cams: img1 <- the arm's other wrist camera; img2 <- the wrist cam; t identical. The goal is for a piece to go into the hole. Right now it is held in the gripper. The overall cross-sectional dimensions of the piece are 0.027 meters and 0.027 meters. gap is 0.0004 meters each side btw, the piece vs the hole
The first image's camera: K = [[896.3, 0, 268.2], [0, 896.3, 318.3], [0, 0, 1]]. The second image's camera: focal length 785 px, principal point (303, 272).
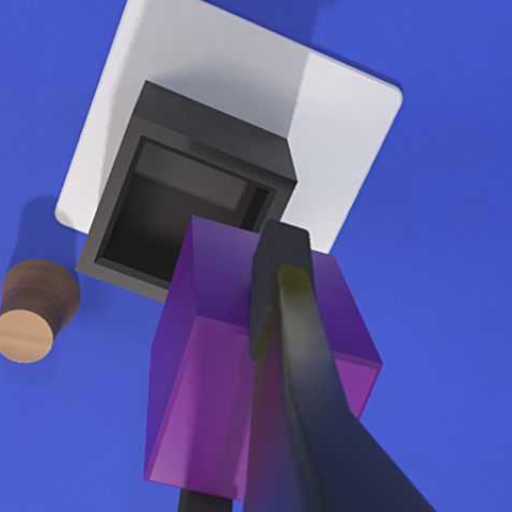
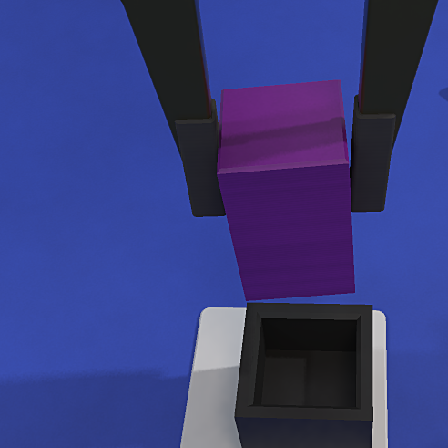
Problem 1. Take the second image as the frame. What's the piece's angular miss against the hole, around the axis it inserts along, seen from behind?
5 degrees counterclockwise
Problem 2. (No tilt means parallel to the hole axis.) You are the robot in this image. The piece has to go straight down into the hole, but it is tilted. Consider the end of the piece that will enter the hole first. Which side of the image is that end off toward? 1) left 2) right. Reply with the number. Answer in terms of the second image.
2
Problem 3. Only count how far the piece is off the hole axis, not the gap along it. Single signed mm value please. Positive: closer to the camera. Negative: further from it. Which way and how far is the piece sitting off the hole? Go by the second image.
-12.1
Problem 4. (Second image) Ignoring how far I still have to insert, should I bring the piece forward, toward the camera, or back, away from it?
I should bring it forward.
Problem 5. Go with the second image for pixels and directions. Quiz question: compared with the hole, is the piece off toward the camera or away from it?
Away from it
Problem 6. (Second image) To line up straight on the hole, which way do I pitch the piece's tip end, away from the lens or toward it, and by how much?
Away from the lens, 2°
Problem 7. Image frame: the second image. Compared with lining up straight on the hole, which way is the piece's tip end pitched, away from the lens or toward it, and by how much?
Toward the lens, 2°
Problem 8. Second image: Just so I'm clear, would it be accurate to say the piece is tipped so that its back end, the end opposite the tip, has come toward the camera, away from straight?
No
